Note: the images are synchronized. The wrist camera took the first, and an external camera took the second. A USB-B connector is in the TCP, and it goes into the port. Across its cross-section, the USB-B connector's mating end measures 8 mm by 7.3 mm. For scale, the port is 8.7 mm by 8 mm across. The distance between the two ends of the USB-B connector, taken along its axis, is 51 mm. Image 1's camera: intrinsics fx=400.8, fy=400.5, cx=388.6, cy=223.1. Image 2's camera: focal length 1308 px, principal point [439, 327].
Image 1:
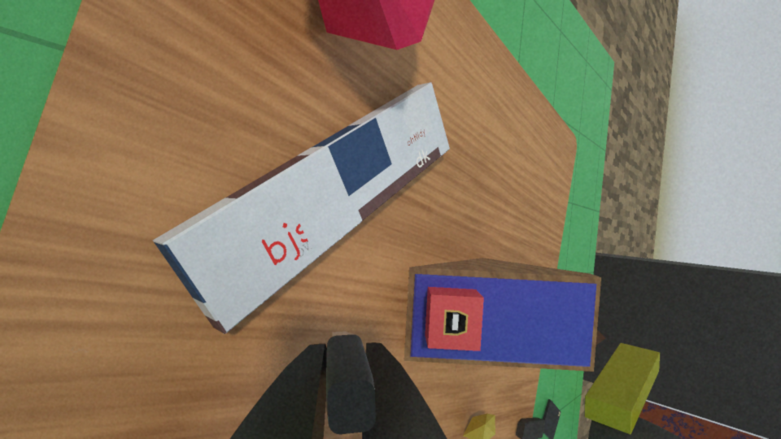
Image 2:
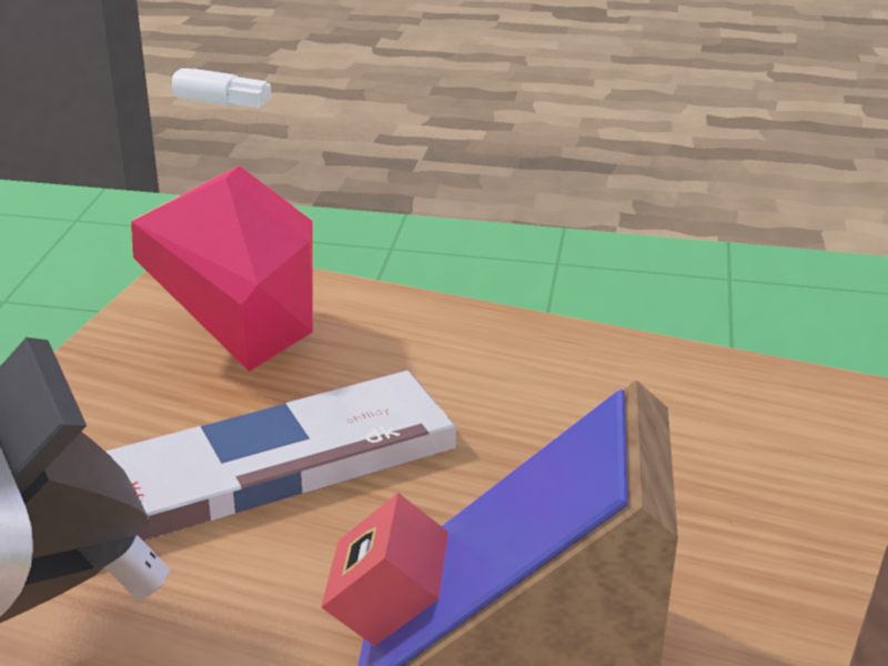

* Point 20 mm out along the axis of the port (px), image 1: [464, 339]
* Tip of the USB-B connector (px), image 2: [155, 584]
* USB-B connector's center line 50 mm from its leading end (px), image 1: [351, 405]

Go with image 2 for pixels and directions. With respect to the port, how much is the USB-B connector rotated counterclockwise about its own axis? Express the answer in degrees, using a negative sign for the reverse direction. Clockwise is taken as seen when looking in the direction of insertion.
5
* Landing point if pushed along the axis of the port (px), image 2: [242, 645]

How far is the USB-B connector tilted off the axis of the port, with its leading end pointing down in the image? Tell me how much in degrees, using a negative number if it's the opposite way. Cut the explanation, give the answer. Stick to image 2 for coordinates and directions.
10
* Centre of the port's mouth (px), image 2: [360, 549]
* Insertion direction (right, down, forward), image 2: [0.73, 0.61, 0.29]

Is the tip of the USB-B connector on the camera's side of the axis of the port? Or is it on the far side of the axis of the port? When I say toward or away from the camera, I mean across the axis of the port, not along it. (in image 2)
Far side

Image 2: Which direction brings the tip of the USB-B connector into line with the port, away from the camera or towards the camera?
Towards

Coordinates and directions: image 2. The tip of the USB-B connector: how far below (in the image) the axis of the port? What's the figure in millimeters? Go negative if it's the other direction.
32

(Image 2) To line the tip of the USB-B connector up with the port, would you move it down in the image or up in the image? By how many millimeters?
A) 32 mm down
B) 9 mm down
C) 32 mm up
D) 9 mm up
C
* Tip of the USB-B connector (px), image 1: [343, 343]
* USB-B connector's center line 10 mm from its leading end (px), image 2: [126, 554]
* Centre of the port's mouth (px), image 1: [455, 322]
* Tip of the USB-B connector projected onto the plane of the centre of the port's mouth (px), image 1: [351, 321]
